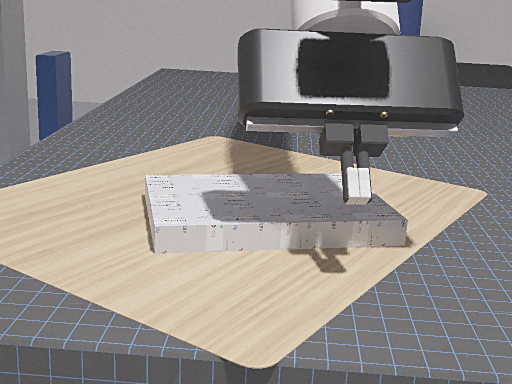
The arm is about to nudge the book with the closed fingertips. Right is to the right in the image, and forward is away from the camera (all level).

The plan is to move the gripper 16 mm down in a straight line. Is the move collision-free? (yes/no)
yes
